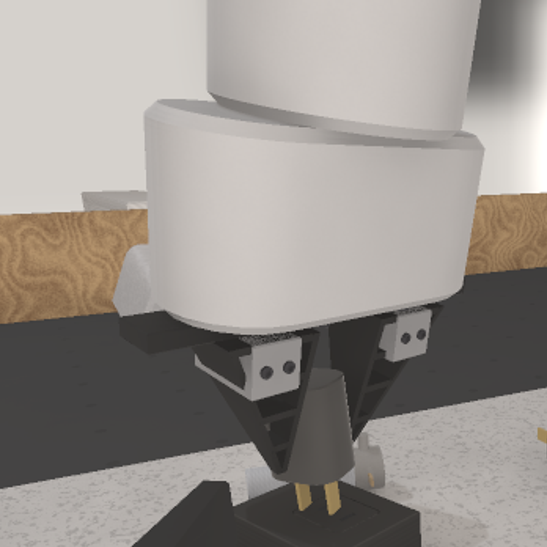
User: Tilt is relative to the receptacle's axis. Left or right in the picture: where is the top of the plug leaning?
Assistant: Left

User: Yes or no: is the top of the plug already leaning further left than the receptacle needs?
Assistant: yes

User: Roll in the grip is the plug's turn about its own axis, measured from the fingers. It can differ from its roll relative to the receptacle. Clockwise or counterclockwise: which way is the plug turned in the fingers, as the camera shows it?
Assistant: counterclockwise

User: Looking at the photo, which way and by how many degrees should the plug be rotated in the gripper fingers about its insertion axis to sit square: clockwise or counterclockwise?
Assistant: clockwise, 18°

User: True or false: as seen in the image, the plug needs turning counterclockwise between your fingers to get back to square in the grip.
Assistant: False

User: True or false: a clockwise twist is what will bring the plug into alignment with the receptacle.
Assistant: True

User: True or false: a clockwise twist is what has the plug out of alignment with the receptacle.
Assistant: False

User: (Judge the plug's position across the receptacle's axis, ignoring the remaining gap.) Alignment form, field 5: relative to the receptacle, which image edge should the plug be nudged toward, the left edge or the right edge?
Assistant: Right edge

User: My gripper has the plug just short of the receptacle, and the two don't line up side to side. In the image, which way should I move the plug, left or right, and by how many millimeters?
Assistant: Right, 6 mm

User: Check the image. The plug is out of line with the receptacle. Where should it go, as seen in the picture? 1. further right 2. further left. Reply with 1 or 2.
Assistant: 1
